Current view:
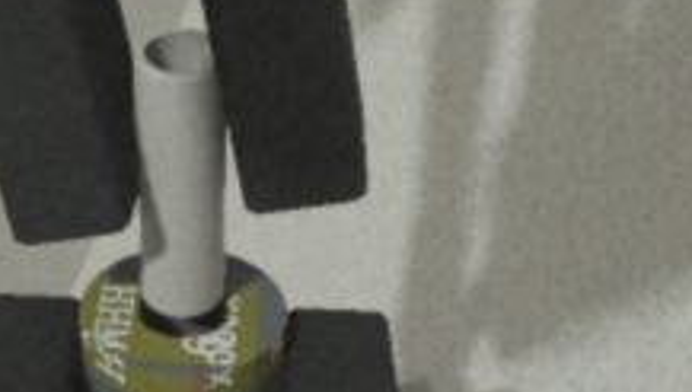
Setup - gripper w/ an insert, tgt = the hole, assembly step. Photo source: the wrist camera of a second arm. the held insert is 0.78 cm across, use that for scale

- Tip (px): (183, 287)
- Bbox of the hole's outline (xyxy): [137, 278, 229, 335]
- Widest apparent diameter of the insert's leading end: 81 px
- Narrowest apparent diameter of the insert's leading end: 56 px
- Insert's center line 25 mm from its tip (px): (180, 70)
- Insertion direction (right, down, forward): [-0.03, 0.83, 0.56]
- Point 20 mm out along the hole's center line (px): (188, 123)
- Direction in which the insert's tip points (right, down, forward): [-0.01, 0.76, 0.65]
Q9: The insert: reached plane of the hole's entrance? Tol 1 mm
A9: Yes
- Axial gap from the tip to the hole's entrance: 0.6 mm
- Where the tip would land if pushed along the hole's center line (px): (182, 292)
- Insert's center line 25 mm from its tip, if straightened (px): (188, 54)
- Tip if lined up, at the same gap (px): (184, 301)
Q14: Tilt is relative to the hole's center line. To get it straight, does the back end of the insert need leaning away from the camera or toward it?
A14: Away from the camera
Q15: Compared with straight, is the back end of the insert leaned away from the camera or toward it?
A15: Toward the camera
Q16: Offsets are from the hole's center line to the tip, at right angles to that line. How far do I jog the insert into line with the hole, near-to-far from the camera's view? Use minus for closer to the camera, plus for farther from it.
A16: -2.1 mm
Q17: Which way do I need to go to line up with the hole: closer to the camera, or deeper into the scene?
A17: Closer to the camera.
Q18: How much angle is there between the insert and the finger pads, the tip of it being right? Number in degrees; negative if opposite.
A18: -12.2
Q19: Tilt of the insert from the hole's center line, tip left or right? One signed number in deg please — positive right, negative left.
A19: 1.4
